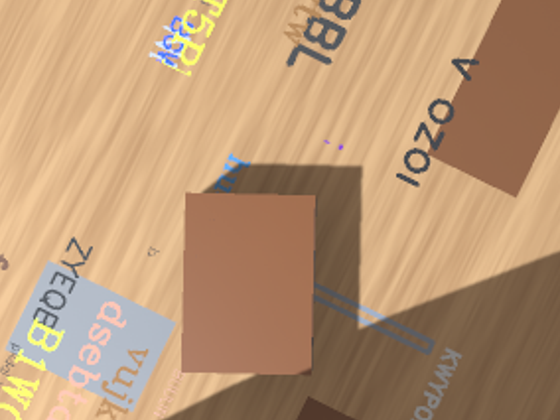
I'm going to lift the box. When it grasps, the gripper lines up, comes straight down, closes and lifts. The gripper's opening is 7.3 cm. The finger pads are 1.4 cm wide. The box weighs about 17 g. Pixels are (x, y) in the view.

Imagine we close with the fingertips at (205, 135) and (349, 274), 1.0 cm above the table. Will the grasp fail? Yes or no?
Yes
